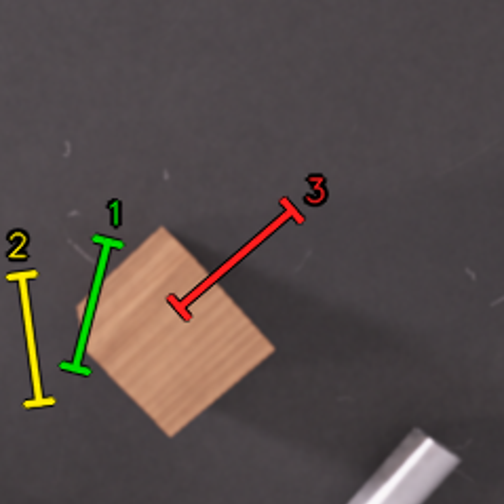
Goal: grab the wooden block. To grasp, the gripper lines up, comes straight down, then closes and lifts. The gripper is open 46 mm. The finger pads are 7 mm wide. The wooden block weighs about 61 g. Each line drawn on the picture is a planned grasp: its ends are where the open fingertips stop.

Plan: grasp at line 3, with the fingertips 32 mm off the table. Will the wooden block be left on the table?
Yes
